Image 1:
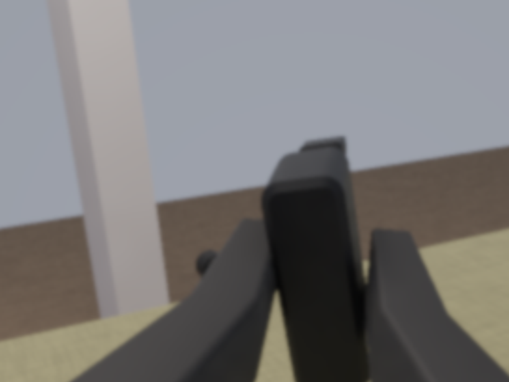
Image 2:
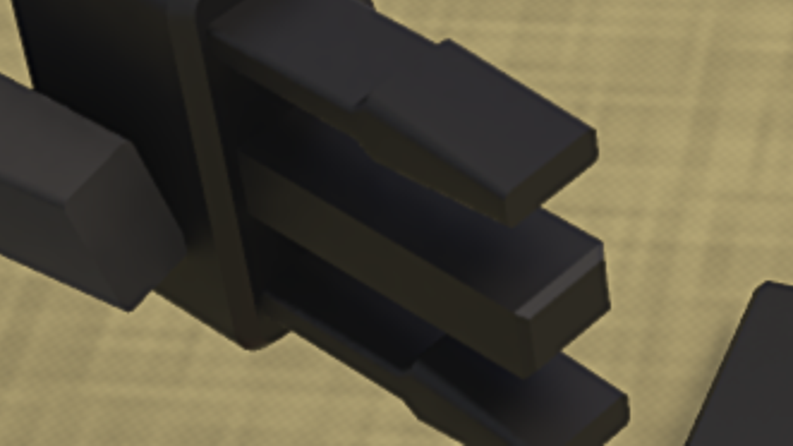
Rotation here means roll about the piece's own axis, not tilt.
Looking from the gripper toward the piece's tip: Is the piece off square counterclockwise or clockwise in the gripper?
counterclockwise
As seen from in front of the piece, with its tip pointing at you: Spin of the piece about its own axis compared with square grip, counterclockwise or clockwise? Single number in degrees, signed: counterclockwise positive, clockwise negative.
-13
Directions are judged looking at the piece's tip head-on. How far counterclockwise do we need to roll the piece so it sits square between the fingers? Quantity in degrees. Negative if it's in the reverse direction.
13
